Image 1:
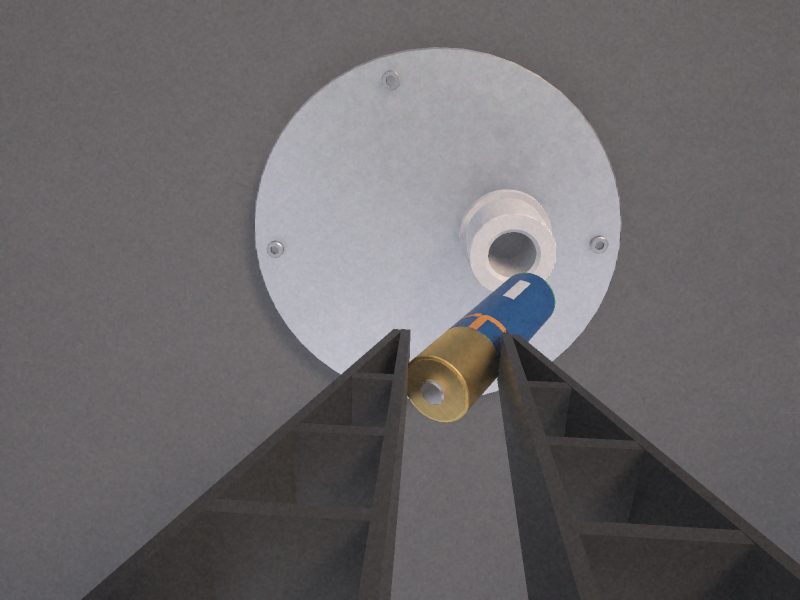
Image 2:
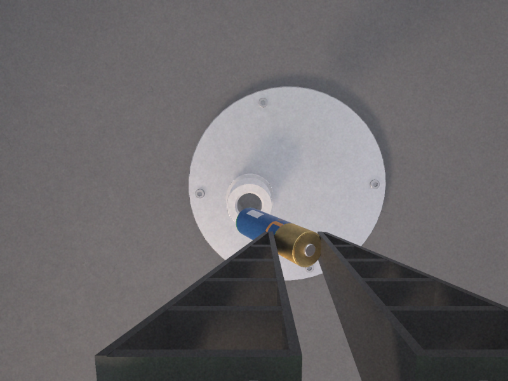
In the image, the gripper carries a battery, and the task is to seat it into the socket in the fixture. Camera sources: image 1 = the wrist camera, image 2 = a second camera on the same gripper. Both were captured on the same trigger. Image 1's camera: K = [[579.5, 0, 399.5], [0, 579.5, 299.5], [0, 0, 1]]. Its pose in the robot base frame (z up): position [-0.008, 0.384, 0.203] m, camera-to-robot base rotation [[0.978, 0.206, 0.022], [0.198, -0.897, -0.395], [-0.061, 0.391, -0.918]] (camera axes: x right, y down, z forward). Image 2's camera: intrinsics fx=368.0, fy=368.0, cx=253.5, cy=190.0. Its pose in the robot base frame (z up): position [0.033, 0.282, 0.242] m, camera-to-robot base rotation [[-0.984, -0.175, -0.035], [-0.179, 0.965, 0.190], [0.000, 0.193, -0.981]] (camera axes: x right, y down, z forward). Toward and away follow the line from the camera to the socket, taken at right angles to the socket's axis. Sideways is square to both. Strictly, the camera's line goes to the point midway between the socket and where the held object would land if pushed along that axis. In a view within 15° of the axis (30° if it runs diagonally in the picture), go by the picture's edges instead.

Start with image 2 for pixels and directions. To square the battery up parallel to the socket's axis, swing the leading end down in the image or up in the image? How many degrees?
up, 2°

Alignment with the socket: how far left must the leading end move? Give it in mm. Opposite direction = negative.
-0.1

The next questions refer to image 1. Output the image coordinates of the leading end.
[528, 298]

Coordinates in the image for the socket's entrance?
[512, 256]

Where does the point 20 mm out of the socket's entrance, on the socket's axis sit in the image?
[521, 279]

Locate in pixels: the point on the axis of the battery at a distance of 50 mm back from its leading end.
[434, 390]

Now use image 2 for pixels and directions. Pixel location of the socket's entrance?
[249, 205]

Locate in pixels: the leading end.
[248, 221]

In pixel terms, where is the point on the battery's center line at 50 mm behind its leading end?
[308, 249]

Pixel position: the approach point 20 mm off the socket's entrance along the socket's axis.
[249, 214]

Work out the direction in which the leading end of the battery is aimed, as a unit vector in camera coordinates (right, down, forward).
[-0.47, -0.14, 0.87]

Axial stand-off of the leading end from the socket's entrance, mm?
33.4 mm

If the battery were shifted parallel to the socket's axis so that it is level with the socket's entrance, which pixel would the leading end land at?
[249, 205]

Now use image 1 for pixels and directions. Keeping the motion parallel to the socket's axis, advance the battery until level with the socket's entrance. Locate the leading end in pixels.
[513, 256]
